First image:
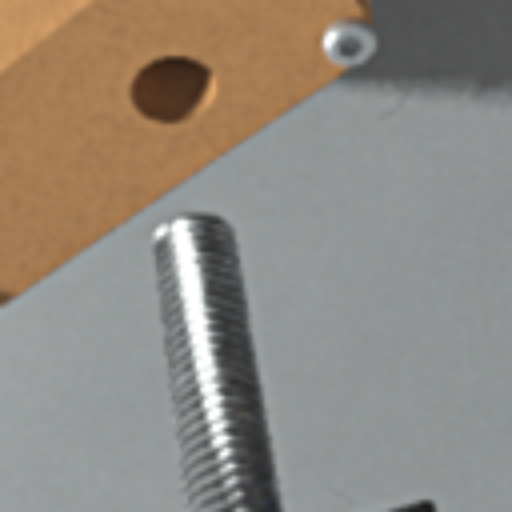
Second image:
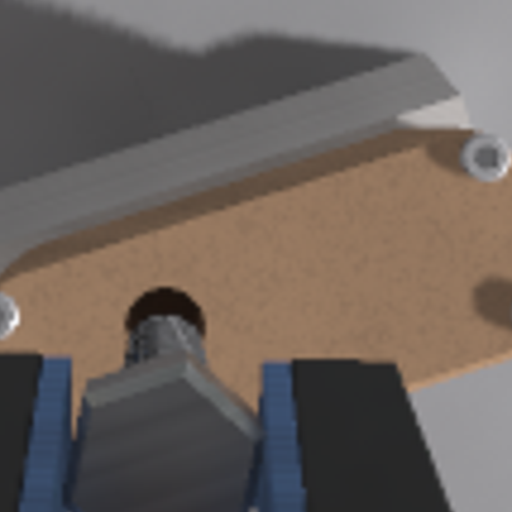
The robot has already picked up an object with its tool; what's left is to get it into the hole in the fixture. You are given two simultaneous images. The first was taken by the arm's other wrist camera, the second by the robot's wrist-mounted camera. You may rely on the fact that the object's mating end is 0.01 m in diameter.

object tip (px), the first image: (194,240)
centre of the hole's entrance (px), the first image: (173,90)
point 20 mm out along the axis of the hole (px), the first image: (187,193)
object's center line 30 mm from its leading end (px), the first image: (223,443)
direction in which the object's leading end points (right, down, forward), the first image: [-0.14, -0.73, 0.67]
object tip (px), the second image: (165,354)
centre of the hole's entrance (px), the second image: (164,328)
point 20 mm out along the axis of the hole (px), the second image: (164,349)
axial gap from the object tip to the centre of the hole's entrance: 27 mm
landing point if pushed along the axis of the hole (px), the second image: (166,323)
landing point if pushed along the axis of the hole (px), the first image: (173,94)

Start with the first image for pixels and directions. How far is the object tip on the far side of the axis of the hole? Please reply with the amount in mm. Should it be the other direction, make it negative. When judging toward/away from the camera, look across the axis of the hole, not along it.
1

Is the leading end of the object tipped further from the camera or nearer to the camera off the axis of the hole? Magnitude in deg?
0°
